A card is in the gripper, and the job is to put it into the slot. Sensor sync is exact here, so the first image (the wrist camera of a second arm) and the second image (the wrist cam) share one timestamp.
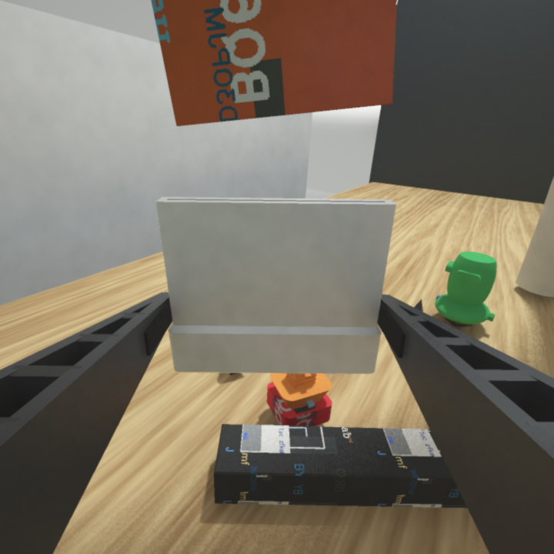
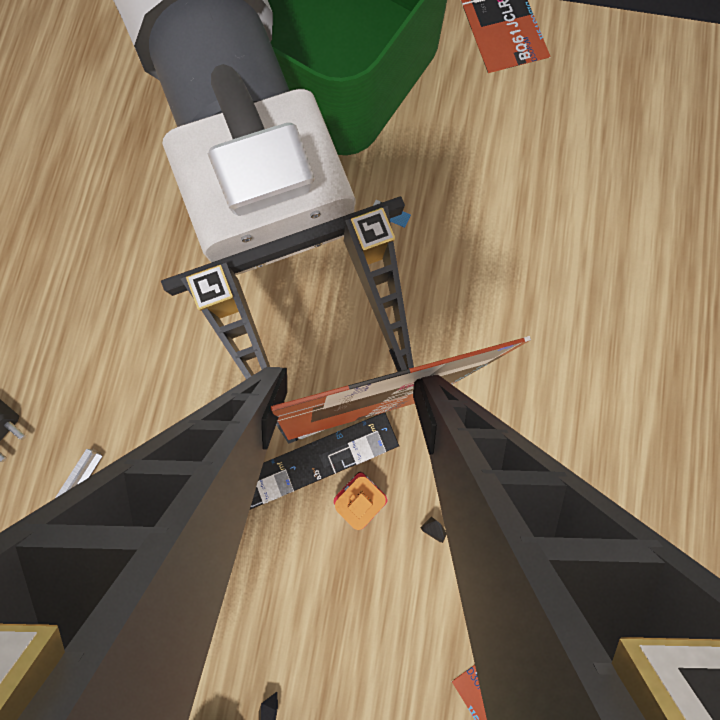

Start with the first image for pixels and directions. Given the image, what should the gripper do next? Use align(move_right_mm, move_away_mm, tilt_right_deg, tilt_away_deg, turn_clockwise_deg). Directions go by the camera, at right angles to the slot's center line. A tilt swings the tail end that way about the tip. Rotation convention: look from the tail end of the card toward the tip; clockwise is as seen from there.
align(-0.7, -9.0, 6, 0, -5)
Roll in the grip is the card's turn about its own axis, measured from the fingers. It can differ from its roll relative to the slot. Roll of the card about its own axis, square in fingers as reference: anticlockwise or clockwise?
anticlockwise
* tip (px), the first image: (280,115)
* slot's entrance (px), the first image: (276,200)
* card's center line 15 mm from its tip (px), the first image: (274,44)
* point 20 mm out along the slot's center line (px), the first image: (277,111)
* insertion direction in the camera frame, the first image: [-0.01, 0.91, 0.42]
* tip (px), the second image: (357,418)
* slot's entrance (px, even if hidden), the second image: (350,401)
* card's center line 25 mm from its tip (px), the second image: (366,410)
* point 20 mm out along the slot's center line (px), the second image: (350,396)
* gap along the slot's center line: 19.2 mm
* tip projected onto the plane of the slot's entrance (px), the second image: (356,421)
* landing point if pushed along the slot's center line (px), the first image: (279,193)
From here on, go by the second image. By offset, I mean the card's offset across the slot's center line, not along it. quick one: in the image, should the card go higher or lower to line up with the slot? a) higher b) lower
a
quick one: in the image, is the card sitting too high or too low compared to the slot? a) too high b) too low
b
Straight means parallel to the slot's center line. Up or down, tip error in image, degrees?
Down 2°
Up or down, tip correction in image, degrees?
Up 2°
